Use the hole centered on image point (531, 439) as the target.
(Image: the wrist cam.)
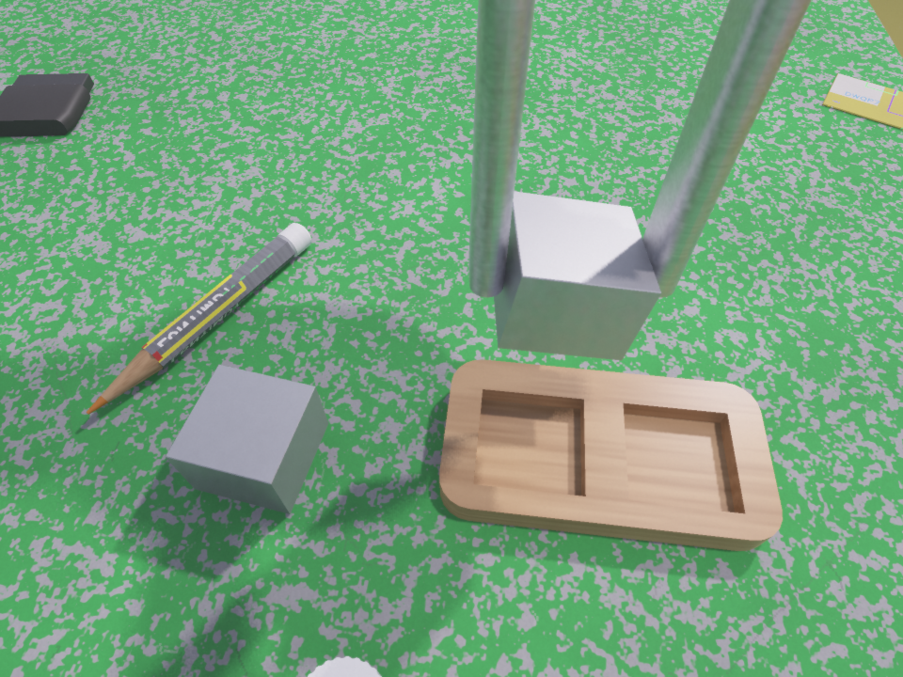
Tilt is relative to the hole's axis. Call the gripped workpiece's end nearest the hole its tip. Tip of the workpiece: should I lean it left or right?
Right.

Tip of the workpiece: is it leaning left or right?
Left.

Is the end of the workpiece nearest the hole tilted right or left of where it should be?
left

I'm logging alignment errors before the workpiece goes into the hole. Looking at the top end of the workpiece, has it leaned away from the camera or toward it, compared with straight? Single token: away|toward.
away

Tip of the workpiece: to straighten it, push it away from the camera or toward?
Away

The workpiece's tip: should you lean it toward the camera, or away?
away

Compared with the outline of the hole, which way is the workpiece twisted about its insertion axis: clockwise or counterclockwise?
It's twisted counterclockwise.

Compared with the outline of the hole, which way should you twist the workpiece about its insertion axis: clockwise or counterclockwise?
Twist it clockwise.

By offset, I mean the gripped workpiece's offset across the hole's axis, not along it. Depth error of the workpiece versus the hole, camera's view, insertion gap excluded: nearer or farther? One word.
farther
